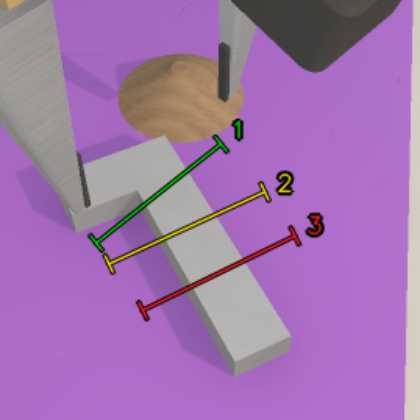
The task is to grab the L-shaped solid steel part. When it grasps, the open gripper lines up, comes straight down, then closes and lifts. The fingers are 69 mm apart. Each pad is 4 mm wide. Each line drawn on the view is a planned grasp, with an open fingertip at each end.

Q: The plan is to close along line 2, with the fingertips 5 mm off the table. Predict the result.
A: It's held firmly, and lifts cleanly.
